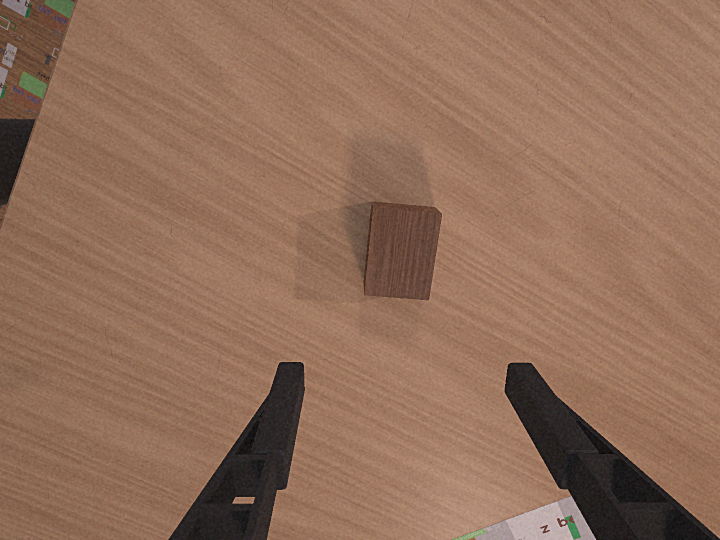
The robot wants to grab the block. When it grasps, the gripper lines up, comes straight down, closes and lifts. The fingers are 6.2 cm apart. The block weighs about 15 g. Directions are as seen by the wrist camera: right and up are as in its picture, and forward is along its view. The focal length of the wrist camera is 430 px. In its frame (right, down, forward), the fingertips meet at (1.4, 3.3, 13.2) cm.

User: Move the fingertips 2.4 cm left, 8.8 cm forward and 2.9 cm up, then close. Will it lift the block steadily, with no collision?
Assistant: No
